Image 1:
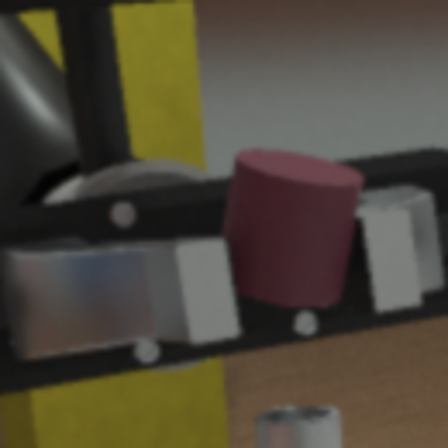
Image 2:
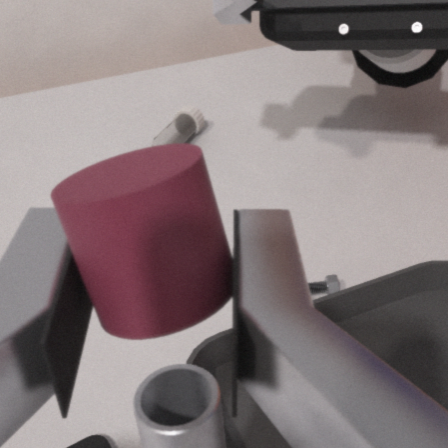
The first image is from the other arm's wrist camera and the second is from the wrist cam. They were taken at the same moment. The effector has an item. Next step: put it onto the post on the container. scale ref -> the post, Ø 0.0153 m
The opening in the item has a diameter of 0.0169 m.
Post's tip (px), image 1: (296, 414)
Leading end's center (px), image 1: (278, 286)
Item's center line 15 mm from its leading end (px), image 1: (293, 202)
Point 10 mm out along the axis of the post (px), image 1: (292, 358)
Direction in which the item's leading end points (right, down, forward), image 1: [-0.20, 0.91, 0.38]
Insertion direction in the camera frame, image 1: [0.06, 0.97, 0.24]
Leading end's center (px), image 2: (170, 298)
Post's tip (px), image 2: (176, 396)
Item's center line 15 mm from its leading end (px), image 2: (140, 210)
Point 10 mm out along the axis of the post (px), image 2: (169, 356)
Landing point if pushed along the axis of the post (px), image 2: (185, 395)
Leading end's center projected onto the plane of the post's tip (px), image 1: (287, 415)
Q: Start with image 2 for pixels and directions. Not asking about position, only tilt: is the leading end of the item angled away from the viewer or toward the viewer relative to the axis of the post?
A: Toward
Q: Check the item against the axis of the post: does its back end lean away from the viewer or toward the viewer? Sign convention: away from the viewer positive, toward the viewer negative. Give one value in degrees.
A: 15
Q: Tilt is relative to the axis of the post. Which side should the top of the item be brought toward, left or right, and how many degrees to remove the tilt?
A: Right, 8°
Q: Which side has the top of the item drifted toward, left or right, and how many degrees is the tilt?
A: Left, 8°
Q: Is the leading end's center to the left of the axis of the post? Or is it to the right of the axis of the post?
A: Right
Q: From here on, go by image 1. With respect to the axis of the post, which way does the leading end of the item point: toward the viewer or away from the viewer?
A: Away
